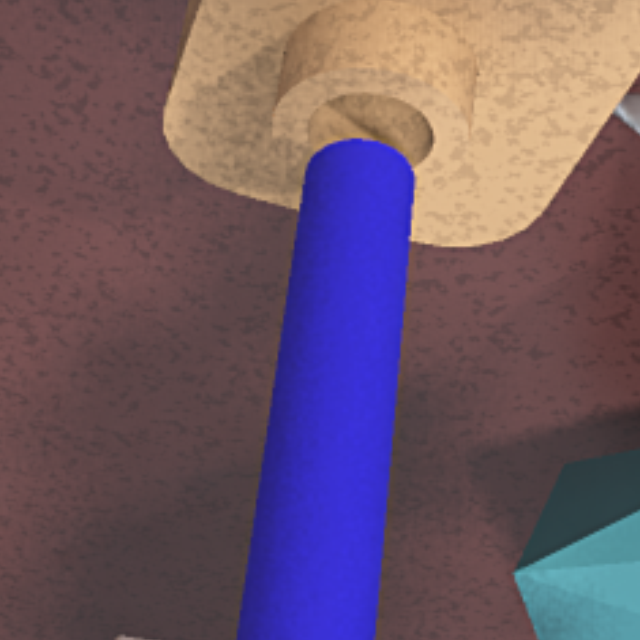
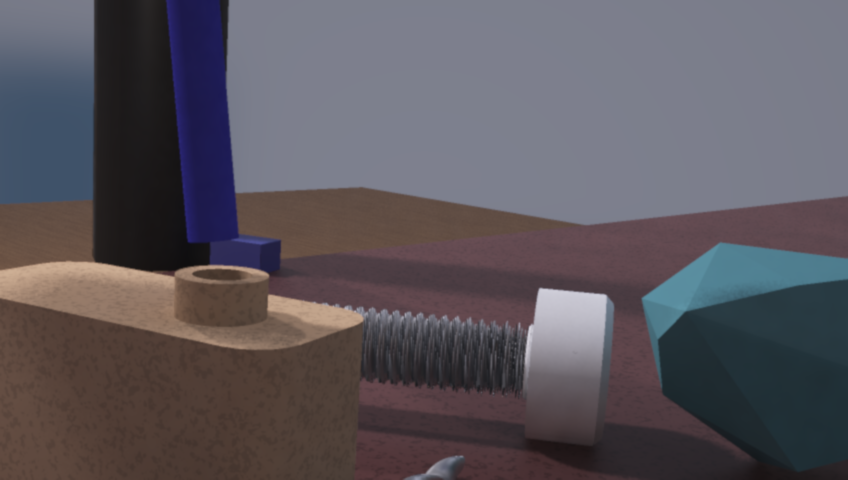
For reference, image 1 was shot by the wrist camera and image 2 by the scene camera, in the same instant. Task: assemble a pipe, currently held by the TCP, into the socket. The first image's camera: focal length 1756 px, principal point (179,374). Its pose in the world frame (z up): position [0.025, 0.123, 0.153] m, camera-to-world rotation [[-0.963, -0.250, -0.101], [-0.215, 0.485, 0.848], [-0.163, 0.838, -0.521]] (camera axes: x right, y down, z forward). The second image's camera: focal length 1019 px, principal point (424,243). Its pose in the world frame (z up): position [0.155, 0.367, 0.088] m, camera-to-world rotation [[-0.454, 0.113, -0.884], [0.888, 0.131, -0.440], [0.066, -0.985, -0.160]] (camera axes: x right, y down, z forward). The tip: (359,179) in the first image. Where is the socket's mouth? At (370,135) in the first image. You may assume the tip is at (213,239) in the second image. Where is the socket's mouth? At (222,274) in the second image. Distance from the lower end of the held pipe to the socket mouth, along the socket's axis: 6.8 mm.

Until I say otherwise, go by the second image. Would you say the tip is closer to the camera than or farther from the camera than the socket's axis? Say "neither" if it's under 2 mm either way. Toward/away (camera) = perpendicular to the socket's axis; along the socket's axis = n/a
neither
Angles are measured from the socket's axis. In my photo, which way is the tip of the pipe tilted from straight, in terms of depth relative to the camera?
Toward the camera
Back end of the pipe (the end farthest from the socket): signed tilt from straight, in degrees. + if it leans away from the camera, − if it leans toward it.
4°
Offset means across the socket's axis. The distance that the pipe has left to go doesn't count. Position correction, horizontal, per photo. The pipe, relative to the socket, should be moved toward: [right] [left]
Right
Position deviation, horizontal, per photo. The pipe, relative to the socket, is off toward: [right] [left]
Left
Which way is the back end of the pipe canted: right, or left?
It's canted left.
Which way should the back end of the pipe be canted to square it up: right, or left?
It should be canted right.
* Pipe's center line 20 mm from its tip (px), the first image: (339,348)
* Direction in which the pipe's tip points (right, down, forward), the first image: [0.15, -0.76, 0.63]
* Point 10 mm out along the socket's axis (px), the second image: (224,224)
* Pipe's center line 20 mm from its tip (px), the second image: (204,136)
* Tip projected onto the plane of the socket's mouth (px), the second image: (212,273)
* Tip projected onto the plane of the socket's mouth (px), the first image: (367,121)
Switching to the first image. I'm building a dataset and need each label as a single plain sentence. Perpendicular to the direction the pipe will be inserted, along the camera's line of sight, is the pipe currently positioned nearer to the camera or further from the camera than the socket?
It is positioned nearer to the camera.
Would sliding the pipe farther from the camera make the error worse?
No
